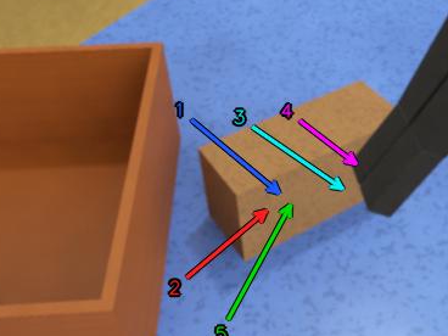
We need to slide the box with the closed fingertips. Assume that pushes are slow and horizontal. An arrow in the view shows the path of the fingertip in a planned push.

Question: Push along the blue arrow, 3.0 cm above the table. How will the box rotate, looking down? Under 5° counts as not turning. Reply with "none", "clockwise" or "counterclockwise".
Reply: counterclockwise
